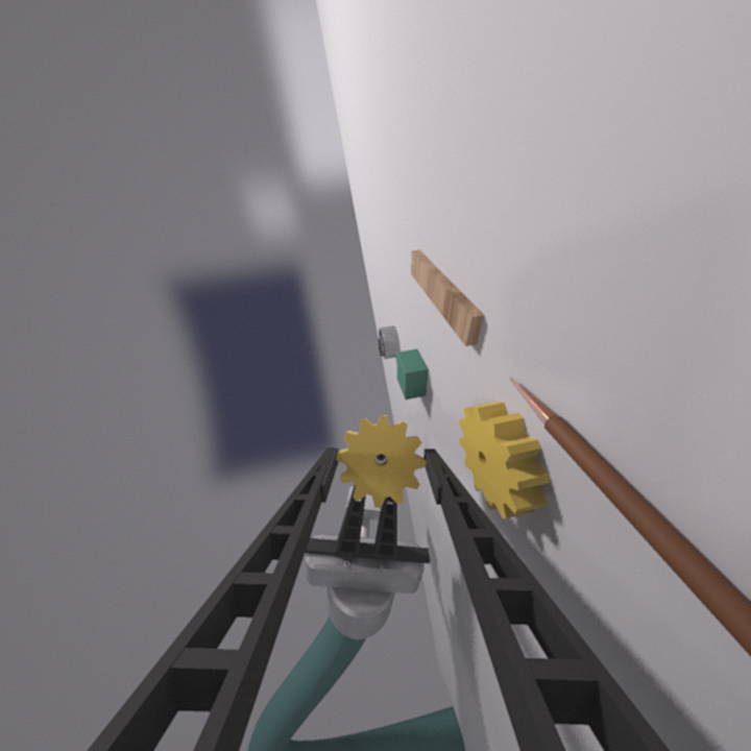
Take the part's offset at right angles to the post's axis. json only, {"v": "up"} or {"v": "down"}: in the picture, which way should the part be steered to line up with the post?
{"v": "down"}
